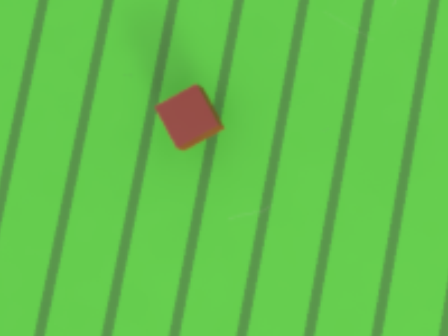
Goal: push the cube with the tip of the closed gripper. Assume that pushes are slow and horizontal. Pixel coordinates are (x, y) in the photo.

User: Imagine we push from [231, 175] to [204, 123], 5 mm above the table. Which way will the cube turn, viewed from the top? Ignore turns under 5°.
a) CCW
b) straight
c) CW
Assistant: a
